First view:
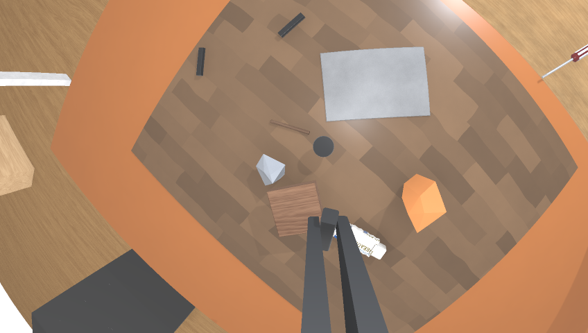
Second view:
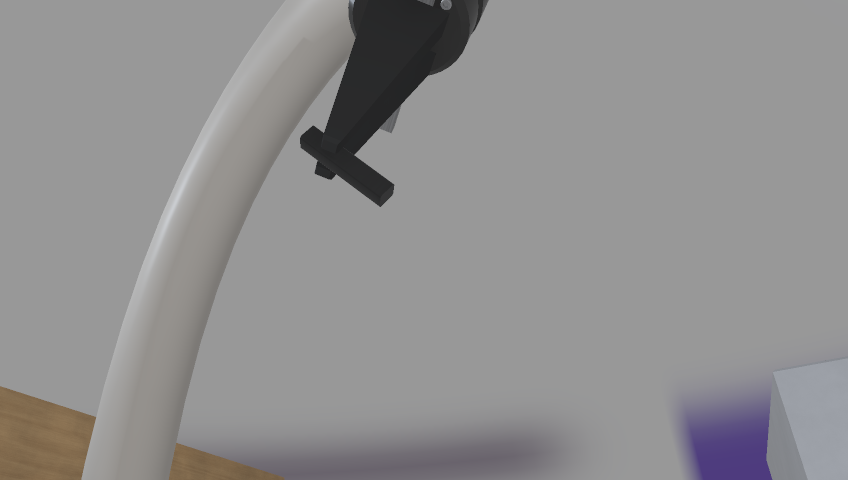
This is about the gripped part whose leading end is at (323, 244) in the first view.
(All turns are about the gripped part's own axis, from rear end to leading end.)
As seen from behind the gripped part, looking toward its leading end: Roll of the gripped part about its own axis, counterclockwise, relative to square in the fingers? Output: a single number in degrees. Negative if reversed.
-16
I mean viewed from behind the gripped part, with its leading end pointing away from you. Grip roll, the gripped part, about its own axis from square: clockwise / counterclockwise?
Clockwise
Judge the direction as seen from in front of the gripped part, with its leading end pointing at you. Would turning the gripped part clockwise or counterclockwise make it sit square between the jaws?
Clockwise
